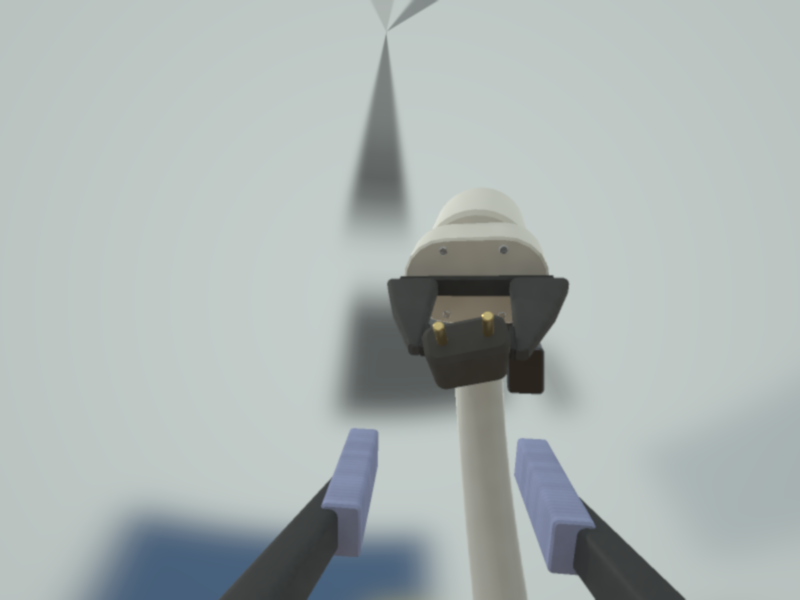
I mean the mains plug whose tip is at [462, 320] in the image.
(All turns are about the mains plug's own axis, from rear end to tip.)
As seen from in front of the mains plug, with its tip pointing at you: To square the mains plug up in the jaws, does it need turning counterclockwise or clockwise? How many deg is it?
14° clockwise
